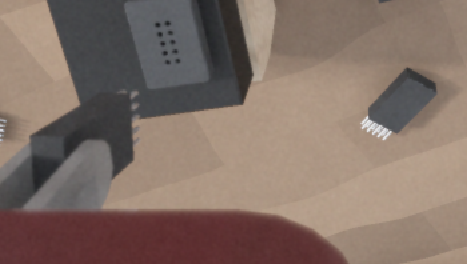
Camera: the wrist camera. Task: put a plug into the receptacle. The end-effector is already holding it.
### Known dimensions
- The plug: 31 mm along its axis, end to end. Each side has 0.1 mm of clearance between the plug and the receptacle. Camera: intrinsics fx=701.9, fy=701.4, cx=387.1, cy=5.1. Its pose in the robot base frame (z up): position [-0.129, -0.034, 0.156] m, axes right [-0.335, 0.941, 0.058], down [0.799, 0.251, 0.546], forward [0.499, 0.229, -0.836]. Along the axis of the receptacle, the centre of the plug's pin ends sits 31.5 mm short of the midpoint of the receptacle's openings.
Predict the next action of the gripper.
Swing the plug's back end 6° right and 10° toward the bottom of the picture, pivoting on its tip. Roll it 8° counterclockwise, as seen from its back end. Shift the plug 0.6 mm left and 3.0 mm toward the top of the picture. Then guide it straight in.
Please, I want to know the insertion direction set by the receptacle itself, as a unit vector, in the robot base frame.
[0.21, 0.11, -0.97]
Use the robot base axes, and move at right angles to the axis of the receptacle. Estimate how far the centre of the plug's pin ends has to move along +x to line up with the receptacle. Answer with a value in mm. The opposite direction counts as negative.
-2.5
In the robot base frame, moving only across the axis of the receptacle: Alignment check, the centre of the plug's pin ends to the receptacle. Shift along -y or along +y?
-y
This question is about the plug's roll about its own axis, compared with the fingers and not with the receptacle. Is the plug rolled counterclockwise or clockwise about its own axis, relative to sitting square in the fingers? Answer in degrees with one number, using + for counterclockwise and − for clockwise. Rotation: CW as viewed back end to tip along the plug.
0
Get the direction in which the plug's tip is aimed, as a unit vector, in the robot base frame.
[0.33, 0.25, -0.91]
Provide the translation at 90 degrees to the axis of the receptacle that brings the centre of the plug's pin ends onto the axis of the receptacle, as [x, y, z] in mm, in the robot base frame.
[-2.5, -1.5, -0.7]
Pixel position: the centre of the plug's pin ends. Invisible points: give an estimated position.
(131,116)
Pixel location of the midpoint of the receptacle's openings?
(167,43)
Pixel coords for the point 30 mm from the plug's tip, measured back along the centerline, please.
(52,174)
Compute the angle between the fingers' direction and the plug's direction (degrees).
11°
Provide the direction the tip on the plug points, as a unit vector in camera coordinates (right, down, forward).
[0.07, -0.17, 0.98]
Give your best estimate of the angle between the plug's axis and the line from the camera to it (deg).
30°
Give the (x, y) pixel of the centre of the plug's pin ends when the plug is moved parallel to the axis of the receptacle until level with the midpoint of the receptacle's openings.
(171,54)
